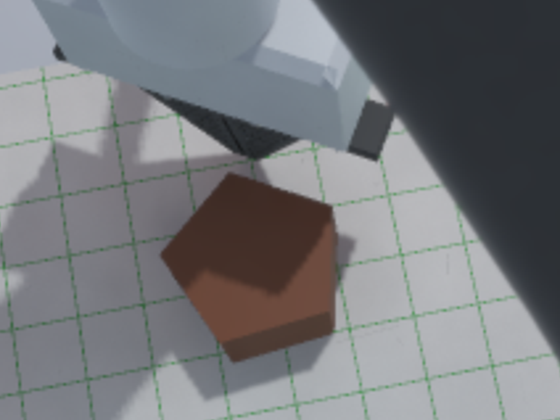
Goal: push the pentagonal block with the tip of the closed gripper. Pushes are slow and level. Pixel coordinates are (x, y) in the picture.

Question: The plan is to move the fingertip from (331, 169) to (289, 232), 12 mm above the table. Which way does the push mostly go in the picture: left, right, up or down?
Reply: down

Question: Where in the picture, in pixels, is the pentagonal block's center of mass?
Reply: (259, 269)

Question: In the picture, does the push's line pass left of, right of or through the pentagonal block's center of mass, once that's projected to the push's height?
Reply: Through it

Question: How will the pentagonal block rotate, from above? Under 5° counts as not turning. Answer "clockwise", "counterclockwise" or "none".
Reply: none
